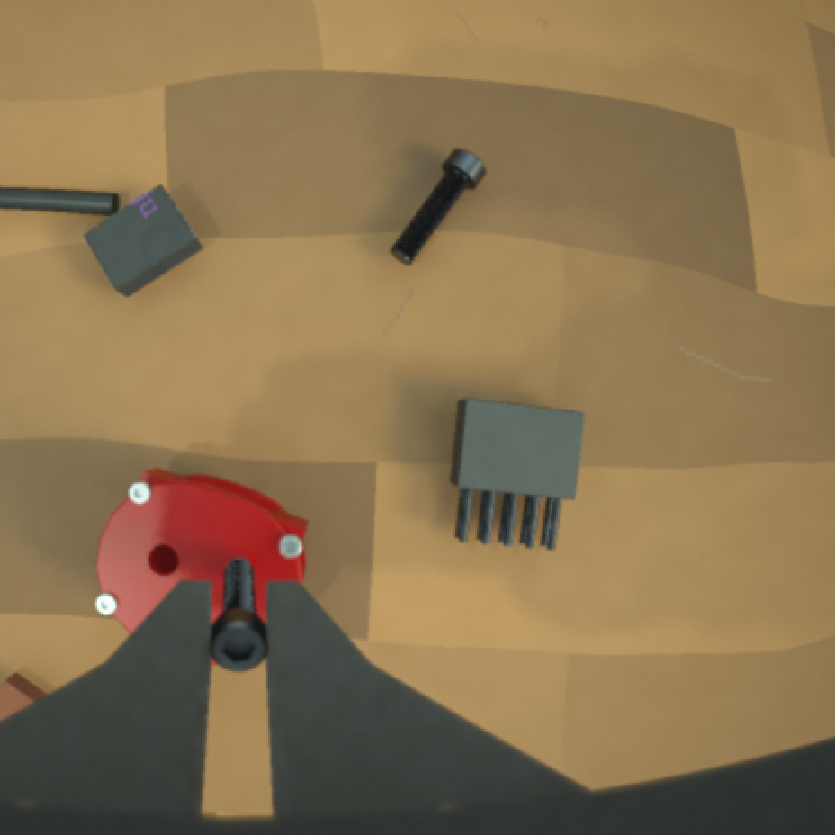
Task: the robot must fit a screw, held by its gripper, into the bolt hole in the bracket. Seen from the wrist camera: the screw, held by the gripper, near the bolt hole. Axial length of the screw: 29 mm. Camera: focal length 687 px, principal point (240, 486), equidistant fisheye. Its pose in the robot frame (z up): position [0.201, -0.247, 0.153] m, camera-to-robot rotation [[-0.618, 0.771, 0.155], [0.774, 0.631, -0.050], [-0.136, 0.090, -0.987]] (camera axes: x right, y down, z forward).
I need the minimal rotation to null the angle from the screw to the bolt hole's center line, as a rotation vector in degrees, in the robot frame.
[14, -5, 0]
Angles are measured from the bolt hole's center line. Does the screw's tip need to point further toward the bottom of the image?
Yes
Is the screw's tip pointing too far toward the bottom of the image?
No
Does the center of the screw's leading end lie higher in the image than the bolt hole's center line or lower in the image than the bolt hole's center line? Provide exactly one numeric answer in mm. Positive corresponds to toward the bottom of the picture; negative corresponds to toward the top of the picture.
+1.2
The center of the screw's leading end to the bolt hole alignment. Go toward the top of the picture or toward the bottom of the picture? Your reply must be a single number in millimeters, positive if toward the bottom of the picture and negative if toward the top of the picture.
-1.2
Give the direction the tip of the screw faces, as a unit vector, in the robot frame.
[-0.09, -0.24, -0.97]
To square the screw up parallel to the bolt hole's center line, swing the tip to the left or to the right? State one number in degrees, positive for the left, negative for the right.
-8
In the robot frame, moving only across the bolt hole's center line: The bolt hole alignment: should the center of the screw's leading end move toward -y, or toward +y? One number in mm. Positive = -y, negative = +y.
+13.1
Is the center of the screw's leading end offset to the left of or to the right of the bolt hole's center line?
Right
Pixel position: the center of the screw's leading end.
(239, 571)
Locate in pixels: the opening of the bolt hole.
(163, 560)
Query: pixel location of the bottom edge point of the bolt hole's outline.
(163, 576)
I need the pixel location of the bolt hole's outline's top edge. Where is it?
(162, 544)
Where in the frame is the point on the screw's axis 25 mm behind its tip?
(238, 635)
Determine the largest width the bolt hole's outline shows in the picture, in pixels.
32 px
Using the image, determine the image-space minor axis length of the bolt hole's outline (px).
30 px
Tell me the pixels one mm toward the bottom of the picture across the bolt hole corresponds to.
4.9
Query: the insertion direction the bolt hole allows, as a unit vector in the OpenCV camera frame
[0.14, -0.09, 0.99]
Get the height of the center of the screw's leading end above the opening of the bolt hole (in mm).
2.1 mm
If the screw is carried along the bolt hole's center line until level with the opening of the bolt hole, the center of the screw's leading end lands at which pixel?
(240, 568)
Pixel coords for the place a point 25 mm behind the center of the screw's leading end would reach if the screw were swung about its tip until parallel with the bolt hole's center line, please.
(217, 603)
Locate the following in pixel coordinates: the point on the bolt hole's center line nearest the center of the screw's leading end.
(160, 562)
